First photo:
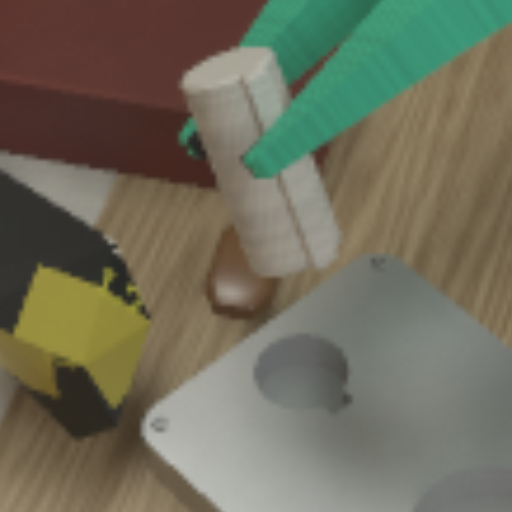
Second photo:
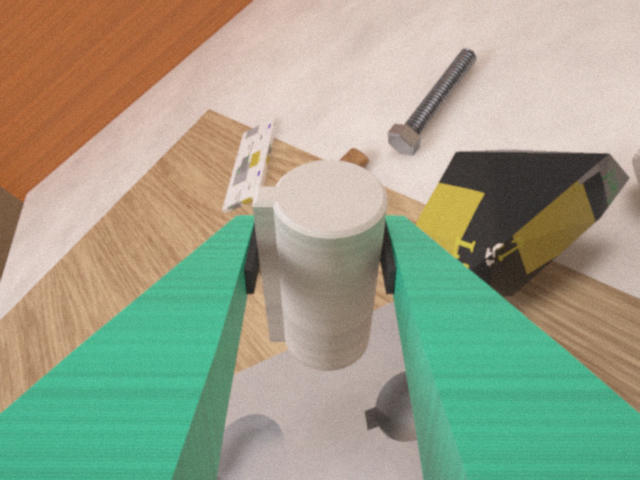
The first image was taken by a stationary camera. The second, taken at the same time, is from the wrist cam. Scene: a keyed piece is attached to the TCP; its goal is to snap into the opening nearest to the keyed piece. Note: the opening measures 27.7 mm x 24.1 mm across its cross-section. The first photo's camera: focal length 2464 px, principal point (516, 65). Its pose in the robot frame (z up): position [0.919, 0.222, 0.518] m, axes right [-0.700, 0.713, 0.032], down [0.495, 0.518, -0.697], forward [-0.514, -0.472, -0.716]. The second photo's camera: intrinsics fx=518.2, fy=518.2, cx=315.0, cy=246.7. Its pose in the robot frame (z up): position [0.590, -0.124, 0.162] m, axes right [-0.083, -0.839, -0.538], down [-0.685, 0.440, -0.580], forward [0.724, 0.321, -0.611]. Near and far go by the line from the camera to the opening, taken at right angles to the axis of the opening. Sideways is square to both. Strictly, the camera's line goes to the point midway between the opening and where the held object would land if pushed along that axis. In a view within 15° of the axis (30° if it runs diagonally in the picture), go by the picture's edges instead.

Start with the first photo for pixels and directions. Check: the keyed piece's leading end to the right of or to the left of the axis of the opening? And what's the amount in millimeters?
Right, 0.4 mm
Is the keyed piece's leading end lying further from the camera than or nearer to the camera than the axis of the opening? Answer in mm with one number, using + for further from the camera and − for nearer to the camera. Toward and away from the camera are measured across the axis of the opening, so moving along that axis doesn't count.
-1.5
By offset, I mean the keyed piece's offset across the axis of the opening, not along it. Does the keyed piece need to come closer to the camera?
No.
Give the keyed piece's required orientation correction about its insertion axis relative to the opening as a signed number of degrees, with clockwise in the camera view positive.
-6°
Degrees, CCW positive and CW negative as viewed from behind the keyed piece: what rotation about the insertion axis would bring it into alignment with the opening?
6°
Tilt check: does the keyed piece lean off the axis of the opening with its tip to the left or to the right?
Right
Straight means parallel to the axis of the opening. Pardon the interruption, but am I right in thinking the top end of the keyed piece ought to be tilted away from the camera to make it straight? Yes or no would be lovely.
No
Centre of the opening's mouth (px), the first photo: (301, 371)
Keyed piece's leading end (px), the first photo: (297, 255)
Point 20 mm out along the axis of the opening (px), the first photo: (299, 322)
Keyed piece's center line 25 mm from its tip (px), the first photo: (262, 163)
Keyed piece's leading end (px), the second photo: (327, 334)
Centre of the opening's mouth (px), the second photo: (408, 404)
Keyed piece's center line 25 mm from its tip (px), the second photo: (328, 275)
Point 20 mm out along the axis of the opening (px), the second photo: (379, 378)
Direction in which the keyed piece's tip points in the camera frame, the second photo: [0.01, 0.67, 0.74]
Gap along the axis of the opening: 47.7 mm
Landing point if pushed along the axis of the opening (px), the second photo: (403, 404)
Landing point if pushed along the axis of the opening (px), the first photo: (303, 376)
